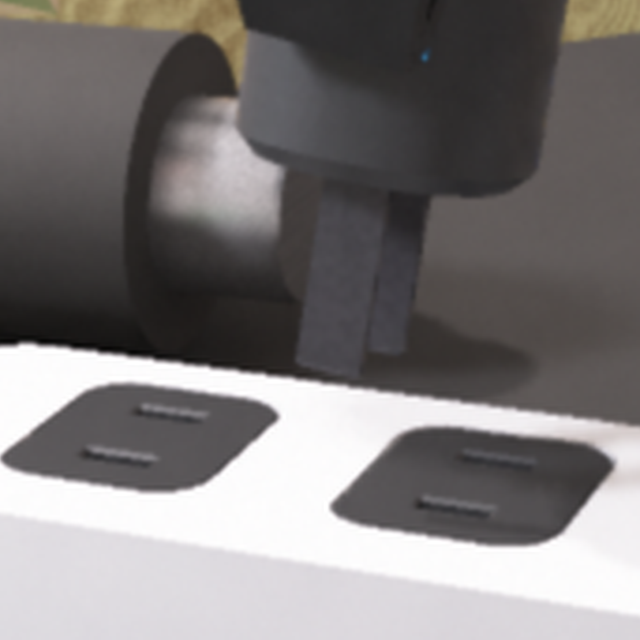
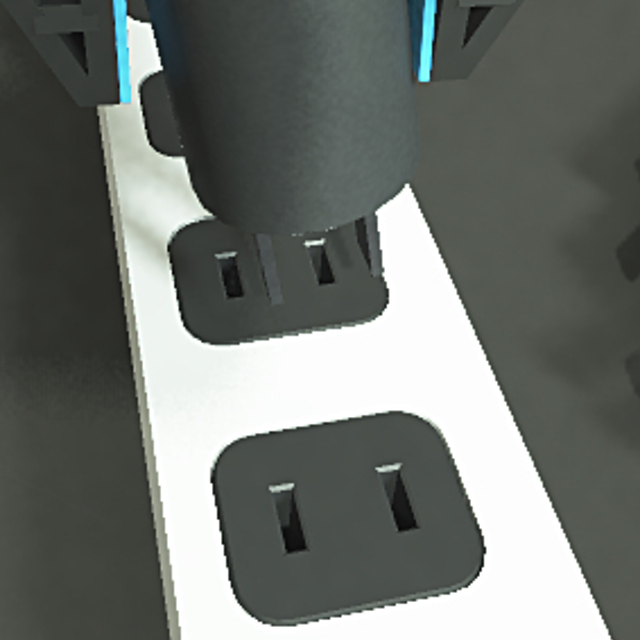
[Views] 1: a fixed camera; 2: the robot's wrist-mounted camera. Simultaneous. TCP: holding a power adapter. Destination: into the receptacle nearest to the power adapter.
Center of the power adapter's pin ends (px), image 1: (351, 359)
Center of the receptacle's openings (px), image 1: (475, 483)
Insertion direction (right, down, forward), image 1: [0.03, 0.90, 0.43]
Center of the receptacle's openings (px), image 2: (276, 268)
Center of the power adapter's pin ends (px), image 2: (321, 273)
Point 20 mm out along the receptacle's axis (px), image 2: (282, 161)
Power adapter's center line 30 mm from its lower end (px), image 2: (287, 75)
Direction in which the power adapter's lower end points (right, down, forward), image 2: [0.15, 0.82, 0.55]
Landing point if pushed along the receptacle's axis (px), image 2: (315, 335)
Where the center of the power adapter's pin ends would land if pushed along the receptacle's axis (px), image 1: (349, 475)

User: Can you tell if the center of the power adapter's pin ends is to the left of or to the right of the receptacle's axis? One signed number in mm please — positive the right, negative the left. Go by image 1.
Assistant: -12

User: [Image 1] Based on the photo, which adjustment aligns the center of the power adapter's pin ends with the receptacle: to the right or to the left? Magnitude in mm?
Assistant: Right, 12 mm

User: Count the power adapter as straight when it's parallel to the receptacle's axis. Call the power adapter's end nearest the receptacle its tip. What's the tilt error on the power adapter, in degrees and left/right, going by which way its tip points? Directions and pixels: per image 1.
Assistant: 8° left

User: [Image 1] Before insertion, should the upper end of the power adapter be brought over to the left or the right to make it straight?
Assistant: left

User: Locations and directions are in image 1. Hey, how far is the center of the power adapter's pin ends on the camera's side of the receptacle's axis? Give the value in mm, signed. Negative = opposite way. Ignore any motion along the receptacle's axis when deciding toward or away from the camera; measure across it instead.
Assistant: -1

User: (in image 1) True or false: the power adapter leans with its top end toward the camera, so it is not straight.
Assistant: False

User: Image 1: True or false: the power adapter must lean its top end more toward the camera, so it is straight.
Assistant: True

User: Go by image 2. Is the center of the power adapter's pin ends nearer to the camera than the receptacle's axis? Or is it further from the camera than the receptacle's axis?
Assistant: Nearer

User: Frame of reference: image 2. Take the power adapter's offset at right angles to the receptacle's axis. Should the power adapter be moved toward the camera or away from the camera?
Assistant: away from the camera
